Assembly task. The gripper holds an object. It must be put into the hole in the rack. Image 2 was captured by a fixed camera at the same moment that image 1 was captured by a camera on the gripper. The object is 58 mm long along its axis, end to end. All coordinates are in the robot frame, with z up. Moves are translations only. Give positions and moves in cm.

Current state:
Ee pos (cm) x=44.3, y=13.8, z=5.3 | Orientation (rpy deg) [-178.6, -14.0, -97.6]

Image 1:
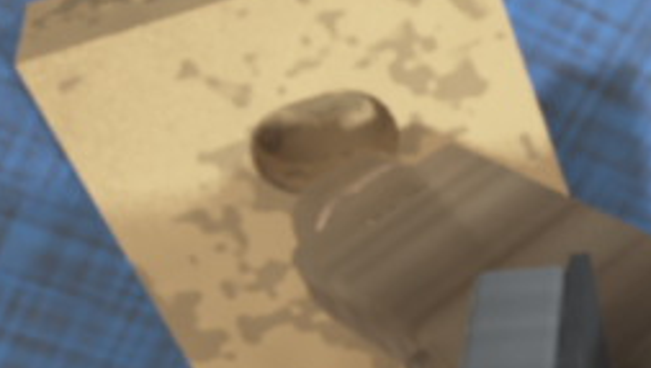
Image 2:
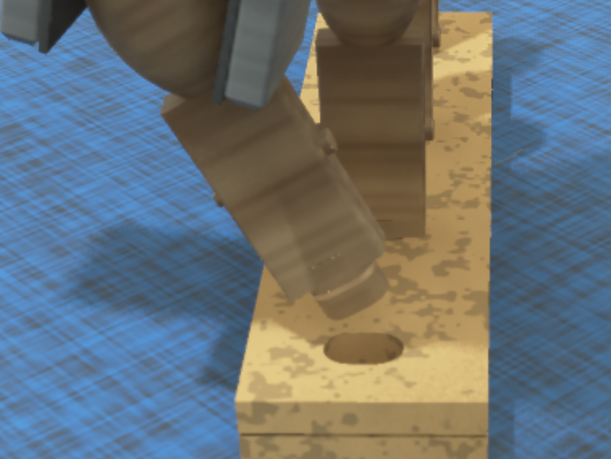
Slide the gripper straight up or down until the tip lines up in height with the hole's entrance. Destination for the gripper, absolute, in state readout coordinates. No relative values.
x=44.3, y=13.8, z=4.7
